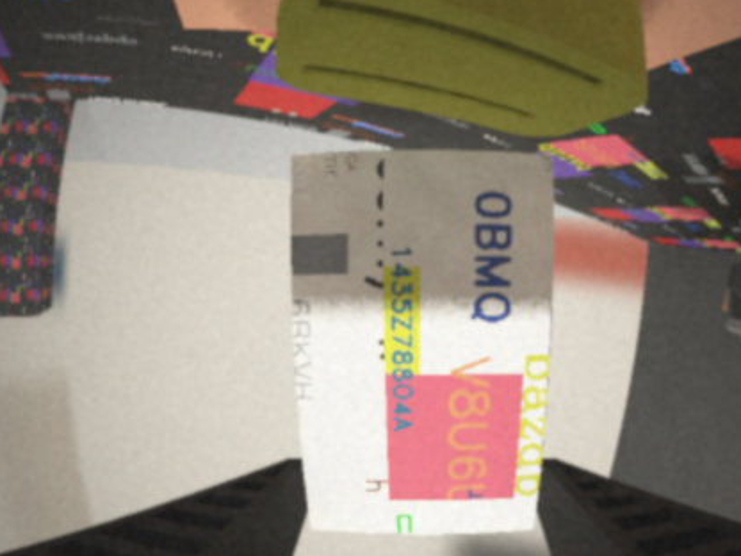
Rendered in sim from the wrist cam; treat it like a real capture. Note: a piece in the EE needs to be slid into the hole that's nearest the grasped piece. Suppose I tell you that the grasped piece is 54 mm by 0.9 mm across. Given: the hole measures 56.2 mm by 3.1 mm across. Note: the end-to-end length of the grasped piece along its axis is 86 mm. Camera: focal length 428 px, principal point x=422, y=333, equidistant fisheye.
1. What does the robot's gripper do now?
Tilt the piece's back end 5° to the left, pivoting on its tip. Turn it 19° clockwise, as seen from its back end. Move the piece 9.0 mm further from the camera. Then push it straight in.
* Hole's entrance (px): x=427, y=89
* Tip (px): x=422, y=149
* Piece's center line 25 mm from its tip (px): x=422, y=271
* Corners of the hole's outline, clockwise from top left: x=306, y=65, x=535, y=115, x=528, y=119, x=305, y=71
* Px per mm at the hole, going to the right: 4.3
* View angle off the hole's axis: 65°
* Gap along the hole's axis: 18.0 mm
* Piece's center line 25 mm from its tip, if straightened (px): x=410, y=271
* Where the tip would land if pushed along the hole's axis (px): x=430, y=72
